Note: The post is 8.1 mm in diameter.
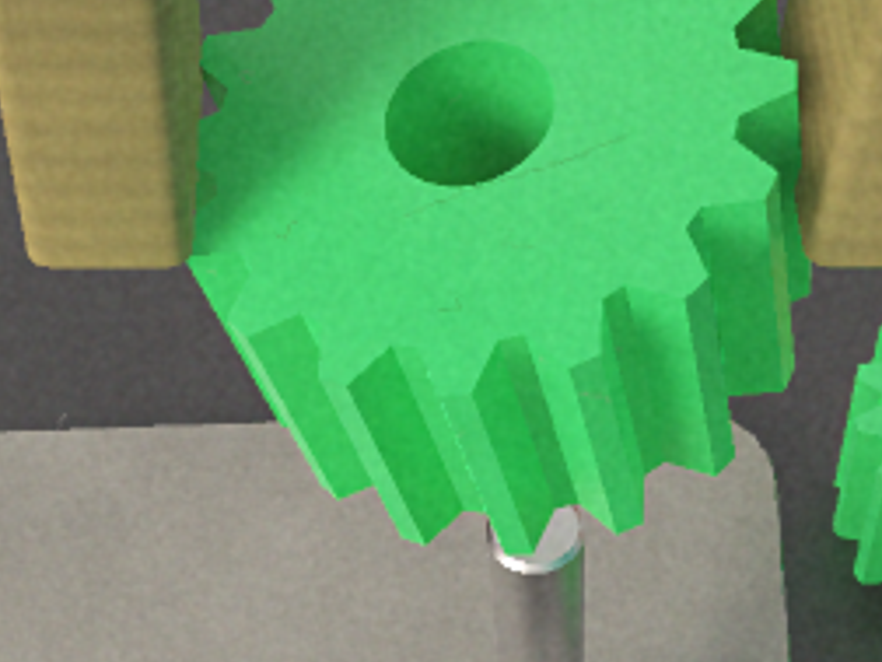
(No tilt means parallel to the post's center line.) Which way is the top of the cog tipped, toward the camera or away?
toward

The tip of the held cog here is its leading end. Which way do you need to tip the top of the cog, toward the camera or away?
away

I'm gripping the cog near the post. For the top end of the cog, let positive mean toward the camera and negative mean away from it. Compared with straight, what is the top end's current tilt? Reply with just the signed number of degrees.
7

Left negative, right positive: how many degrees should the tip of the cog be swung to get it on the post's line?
-8°

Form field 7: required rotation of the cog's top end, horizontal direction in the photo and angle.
Right, 8°

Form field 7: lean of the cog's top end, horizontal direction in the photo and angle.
Left, 8°

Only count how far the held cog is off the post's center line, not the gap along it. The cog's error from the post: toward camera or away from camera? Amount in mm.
Toward camera, 2 mm.

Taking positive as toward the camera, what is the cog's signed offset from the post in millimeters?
+2 mm

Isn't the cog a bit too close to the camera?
Yes
